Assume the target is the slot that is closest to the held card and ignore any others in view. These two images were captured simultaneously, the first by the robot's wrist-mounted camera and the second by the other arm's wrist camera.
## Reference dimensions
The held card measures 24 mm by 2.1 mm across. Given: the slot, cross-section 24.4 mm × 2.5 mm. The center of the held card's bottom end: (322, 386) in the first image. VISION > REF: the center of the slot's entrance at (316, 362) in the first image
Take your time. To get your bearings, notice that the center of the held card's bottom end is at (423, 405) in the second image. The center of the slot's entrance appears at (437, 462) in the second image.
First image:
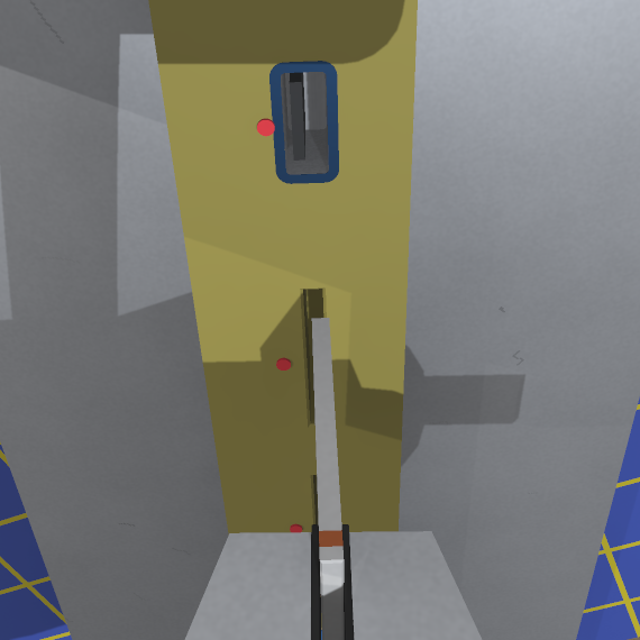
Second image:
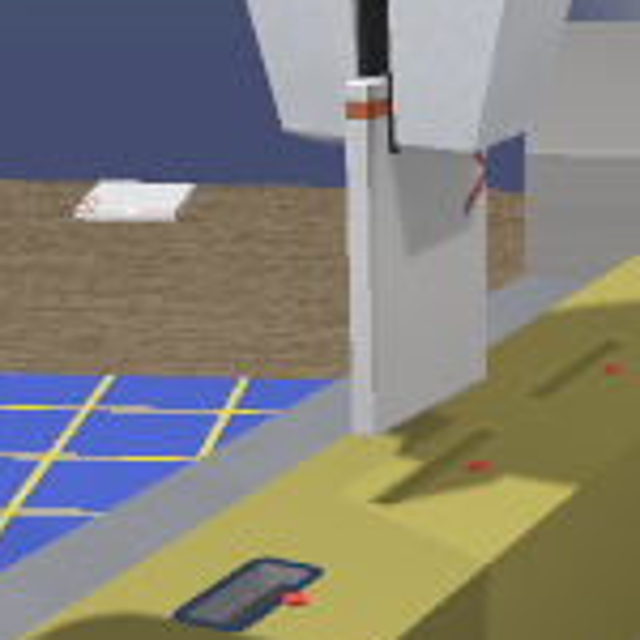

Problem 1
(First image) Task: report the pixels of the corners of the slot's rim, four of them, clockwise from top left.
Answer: (303, 291), (322, 290), (327, 425), (310, 425)
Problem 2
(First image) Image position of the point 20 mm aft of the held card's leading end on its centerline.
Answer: (328, 523)
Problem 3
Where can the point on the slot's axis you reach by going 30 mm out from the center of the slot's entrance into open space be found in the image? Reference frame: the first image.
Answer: (318, 557)
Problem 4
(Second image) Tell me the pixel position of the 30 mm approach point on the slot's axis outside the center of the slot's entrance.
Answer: (432, 159)
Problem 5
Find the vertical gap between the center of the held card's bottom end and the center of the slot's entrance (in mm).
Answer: 6 mm
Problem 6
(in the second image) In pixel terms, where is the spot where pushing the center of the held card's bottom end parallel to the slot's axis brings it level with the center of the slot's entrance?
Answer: (424, 465)
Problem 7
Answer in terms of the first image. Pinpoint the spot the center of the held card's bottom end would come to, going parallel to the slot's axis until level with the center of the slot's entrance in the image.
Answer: (321, 354)
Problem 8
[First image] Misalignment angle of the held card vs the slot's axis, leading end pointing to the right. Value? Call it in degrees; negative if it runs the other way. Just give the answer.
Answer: -1
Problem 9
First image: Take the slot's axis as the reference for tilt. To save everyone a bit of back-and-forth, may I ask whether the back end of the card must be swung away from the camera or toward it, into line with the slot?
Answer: Toward
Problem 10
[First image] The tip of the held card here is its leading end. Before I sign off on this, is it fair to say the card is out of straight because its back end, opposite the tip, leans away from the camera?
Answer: Yes
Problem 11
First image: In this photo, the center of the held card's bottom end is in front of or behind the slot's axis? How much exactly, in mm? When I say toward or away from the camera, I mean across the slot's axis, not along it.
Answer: In front, 1 mm
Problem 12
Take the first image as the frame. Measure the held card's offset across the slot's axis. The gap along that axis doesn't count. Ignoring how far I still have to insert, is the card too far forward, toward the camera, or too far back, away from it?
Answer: It's too far forward.
